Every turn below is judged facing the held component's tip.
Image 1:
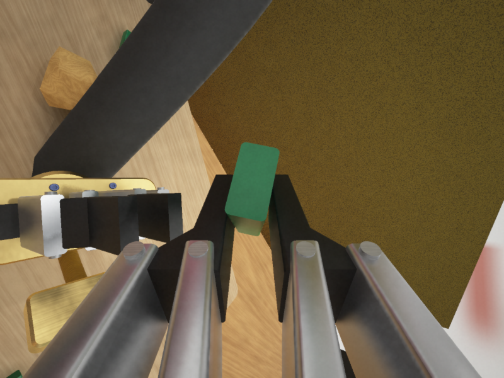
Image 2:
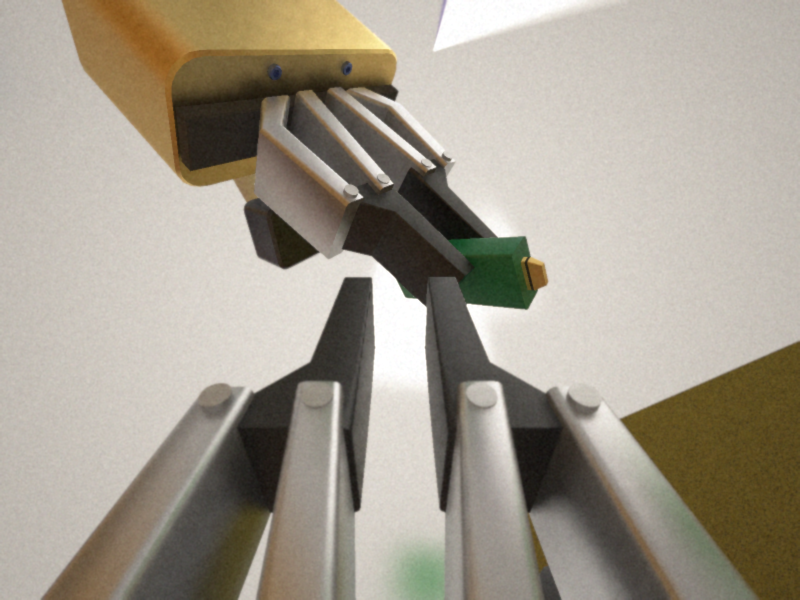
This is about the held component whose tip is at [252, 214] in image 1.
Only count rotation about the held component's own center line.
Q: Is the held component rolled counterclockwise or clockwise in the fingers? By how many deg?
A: Counterclockwise, 12°

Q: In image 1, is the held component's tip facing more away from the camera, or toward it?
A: Away
